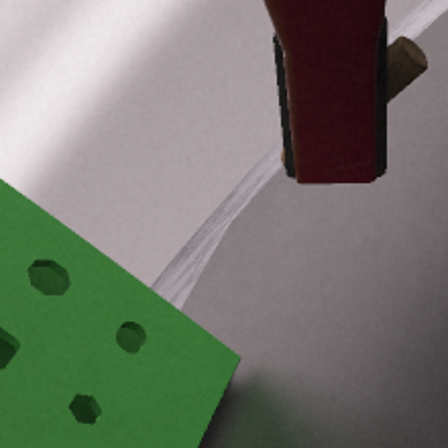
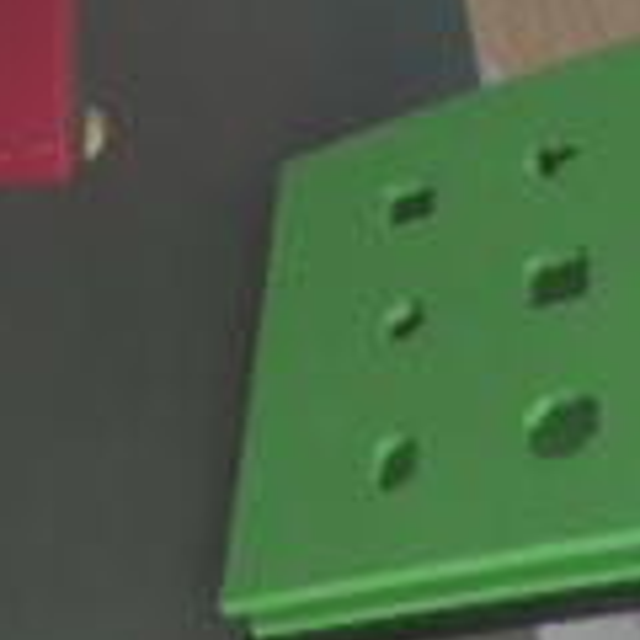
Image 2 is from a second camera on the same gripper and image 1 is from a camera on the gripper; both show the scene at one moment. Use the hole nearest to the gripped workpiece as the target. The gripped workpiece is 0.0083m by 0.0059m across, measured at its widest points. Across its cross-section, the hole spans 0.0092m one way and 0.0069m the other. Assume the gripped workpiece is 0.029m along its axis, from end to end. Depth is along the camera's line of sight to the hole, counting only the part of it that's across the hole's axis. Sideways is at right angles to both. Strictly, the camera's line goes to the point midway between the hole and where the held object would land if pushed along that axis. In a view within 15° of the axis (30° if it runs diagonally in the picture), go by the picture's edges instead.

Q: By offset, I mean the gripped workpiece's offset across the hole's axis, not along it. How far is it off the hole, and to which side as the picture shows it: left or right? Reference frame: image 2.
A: 2 mm to the right
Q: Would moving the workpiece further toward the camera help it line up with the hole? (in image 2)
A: Yes
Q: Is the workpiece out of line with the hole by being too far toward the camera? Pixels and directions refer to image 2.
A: No
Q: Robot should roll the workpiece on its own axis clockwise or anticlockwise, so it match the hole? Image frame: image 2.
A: clockwise
